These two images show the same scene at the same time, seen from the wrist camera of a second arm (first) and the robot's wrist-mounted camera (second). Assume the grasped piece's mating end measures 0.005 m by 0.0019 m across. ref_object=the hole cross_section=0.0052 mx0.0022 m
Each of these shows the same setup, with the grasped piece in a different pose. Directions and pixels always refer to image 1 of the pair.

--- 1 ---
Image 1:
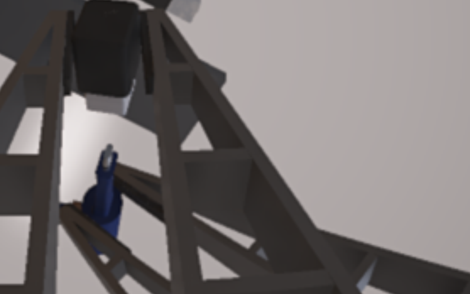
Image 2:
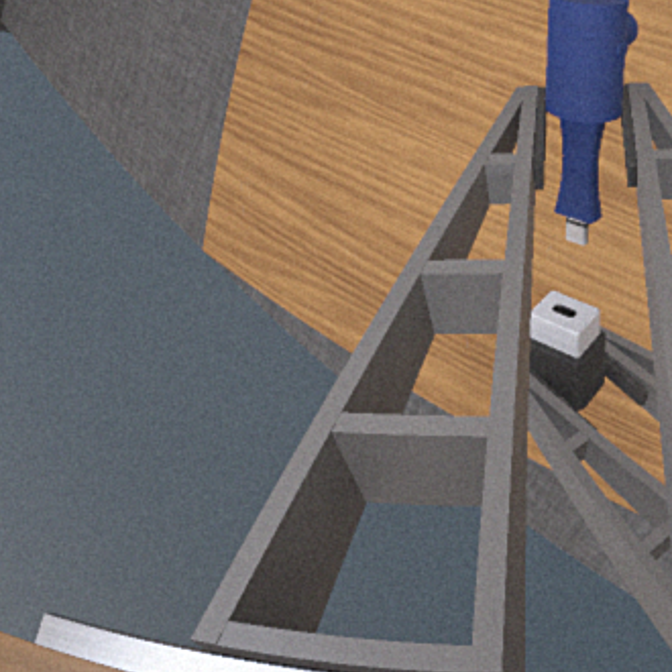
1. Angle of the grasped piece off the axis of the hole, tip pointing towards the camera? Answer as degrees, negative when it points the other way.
4
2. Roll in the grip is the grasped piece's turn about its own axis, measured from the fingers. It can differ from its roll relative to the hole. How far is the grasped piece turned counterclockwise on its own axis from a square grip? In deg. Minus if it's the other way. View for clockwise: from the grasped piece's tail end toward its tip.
-31
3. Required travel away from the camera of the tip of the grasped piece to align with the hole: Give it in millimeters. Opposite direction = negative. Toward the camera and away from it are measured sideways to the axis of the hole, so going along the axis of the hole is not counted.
1.9
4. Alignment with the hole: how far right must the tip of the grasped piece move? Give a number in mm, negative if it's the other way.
1.9
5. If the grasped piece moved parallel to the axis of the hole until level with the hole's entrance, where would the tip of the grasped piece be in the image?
[103, 101]
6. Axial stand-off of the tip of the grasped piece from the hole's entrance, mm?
19.1 mm

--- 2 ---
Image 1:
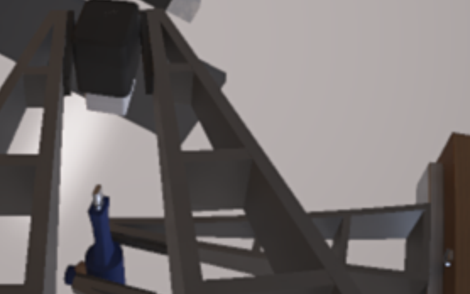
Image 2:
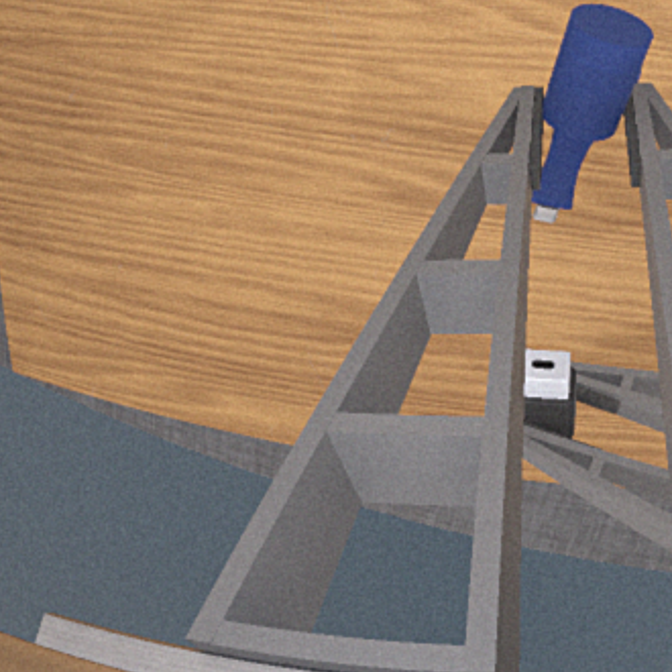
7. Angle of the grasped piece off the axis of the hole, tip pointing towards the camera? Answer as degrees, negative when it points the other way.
-16
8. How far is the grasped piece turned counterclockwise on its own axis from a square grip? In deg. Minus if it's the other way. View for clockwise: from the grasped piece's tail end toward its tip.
-2
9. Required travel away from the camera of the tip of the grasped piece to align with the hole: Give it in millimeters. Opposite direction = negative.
-1.5
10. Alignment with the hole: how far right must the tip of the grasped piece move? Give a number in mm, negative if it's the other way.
6.1
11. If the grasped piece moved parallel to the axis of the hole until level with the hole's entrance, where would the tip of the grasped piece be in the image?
[85, 92]
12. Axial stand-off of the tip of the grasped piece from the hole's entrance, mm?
41.0 mm

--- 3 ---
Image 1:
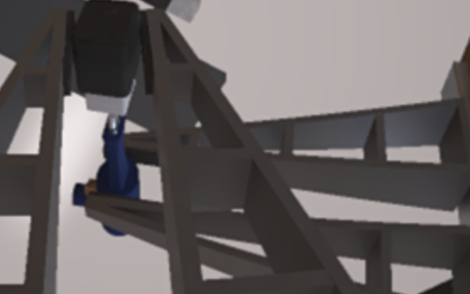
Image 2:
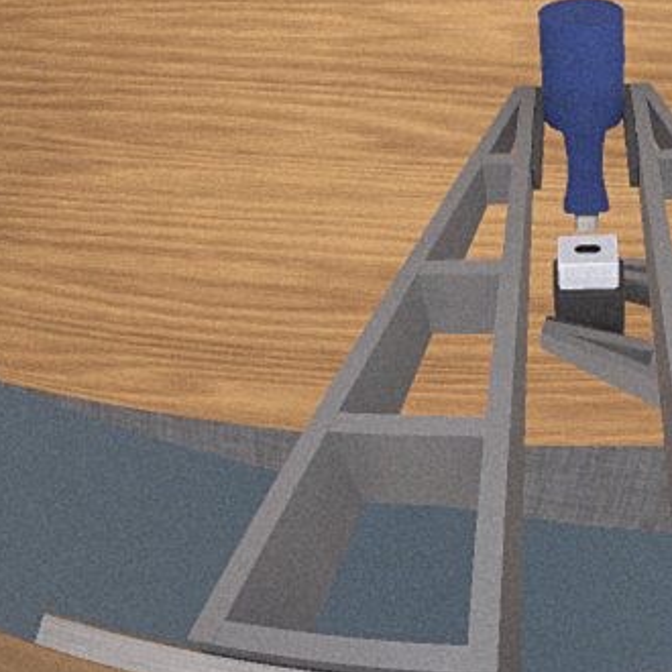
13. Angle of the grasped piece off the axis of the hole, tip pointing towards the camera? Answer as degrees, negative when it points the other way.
0
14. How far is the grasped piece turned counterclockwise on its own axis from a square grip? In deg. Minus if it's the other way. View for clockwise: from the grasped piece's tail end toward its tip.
0
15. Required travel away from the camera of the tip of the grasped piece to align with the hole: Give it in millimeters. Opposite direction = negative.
0.0
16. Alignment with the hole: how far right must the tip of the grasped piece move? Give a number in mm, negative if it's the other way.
0.0
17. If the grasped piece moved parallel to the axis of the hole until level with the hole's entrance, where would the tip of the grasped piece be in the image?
[111, 95]
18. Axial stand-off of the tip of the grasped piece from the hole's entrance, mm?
5.8 mm

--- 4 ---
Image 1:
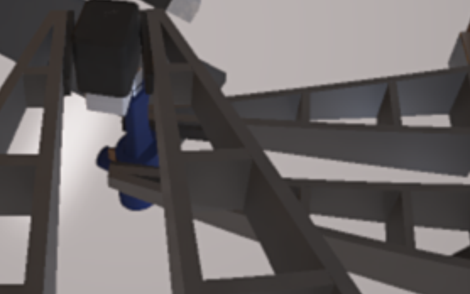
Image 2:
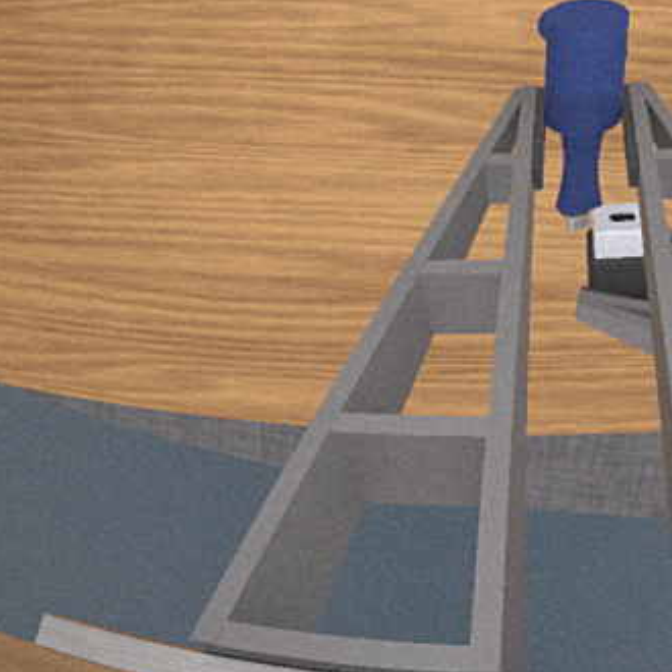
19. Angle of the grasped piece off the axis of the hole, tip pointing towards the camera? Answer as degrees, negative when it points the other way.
-4
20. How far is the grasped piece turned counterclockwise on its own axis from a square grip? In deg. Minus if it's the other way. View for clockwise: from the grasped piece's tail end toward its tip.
25
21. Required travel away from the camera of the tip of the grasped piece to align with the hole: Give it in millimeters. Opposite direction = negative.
-8.3
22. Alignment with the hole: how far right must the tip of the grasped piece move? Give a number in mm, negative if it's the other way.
-5.9
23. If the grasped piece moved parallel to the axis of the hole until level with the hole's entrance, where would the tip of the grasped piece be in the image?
[134, 69]
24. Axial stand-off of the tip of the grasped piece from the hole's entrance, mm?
1.1 mm

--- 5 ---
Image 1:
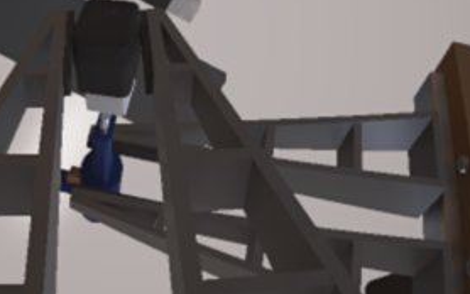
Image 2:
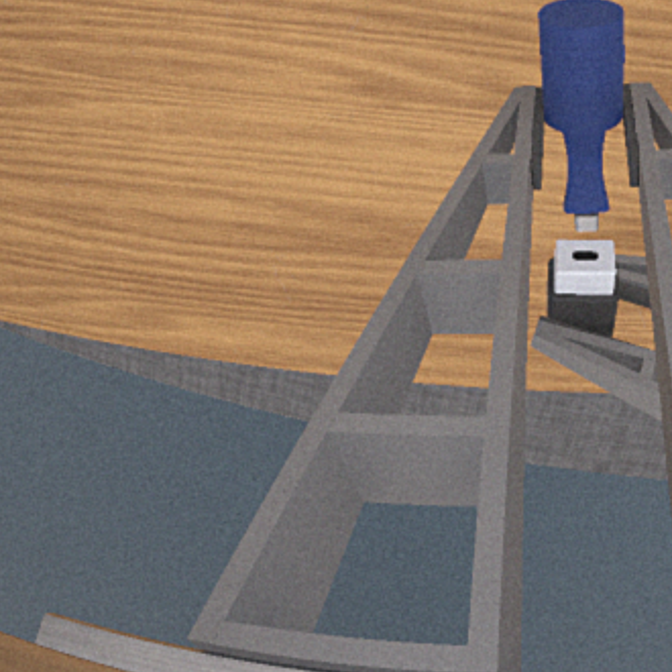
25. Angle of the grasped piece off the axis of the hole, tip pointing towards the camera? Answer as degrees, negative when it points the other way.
6
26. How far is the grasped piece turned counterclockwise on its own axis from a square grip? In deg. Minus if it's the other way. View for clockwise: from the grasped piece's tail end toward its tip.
1
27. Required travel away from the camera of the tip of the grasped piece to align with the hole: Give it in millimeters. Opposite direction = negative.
-0.5
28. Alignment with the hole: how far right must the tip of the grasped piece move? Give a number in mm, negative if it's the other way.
1.7
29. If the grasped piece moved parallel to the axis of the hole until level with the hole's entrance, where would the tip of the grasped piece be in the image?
[104, 93]
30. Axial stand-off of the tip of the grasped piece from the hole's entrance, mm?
6.8 mm

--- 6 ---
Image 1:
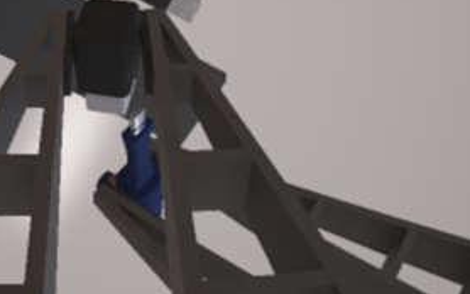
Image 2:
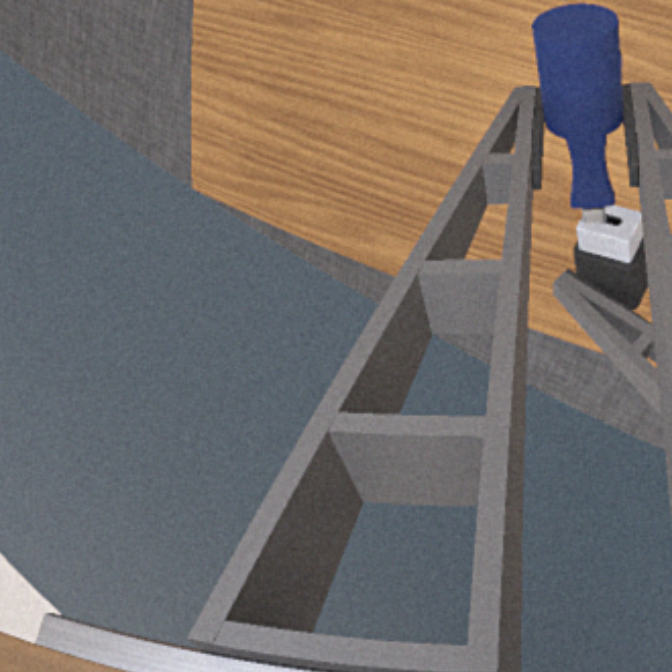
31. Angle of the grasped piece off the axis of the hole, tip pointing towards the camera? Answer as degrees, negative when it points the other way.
0
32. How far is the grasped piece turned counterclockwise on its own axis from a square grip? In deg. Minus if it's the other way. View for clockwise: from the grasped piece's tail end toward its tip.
0
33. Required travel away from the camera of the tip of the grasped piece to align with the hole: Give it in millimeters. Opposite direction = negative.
0.9
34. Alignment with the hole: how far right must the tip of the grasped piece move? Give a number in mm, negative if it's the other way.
-5.9
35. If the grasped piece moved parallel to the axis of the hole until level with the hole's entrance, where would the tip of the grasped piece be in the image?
[136, 96]
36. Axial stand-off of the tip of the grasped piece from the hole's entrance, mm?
5.8 mm
